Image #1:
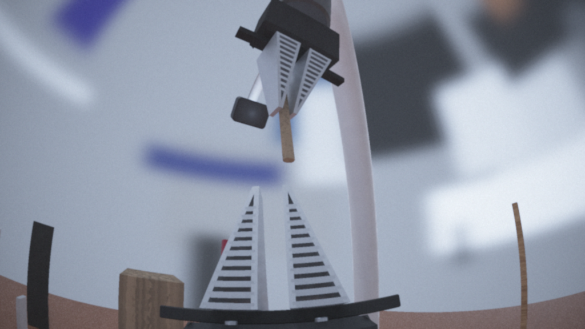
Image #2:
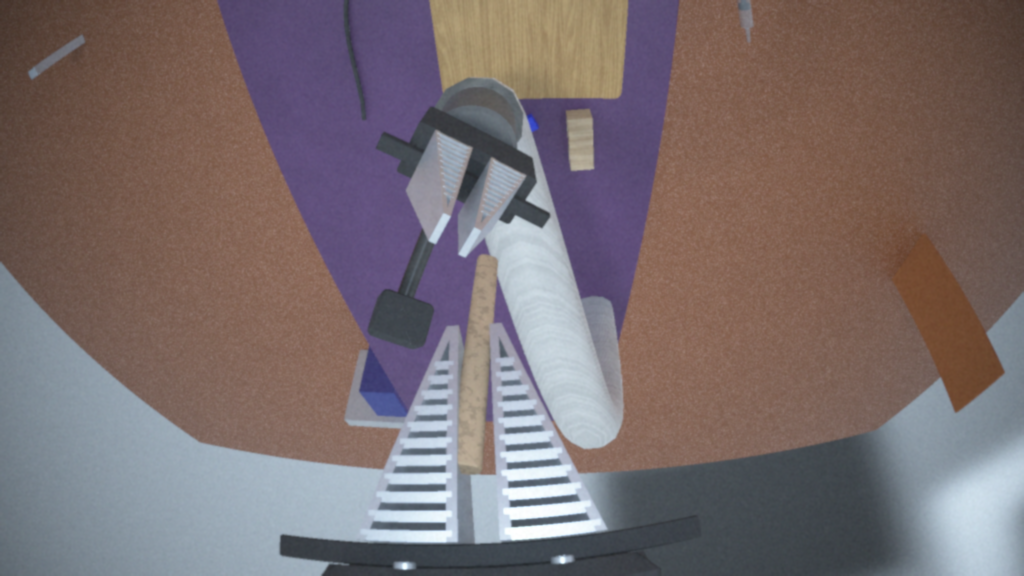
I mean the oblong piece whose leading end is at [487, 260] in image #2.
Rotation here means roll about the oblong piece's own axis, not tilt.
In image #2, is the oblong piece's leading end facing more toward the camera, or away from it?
away
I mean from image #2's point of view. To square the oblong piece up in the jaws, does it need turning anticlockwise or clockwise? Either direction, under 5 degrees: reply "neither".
anticlockwise
